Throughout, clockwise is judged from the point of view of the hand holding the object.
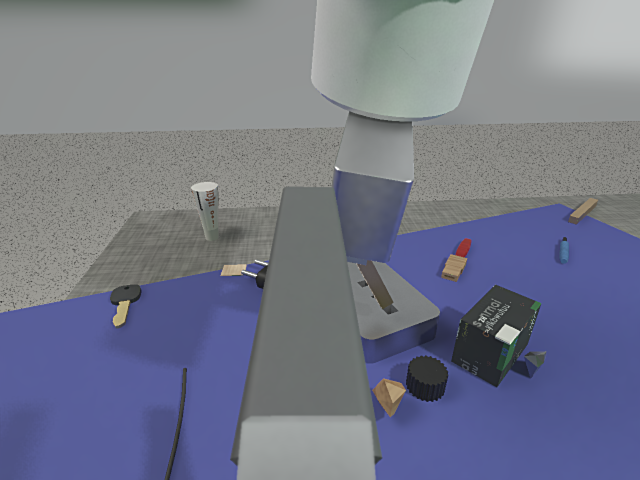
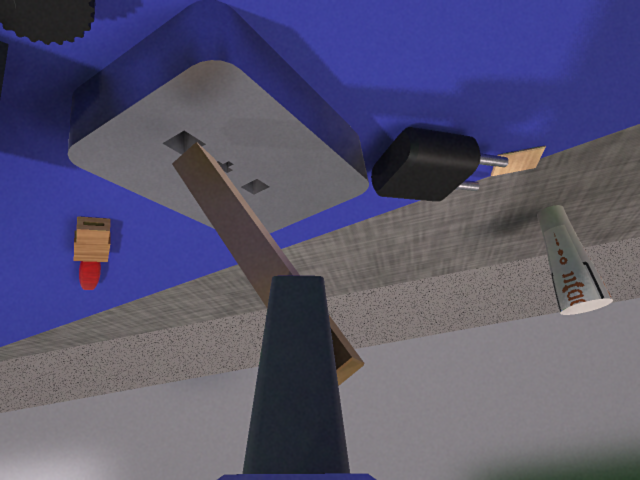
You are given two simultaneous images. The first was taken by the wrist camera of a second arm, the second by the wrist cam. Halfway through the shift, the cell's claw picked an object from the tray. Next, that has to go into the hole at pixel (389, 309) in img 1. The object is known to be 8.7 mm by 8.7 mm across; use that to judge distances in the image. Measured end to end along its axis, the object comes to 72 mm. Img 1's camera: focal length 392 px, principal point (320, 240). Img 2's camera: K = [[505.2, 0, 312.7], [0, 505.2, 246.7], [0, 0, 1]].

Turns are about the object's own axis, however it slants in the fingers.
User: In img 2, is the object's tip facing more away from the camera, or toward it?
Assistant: away

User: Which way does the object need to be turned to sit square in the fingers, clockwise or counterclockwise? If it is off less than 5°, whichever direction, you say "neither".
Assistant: clockwise
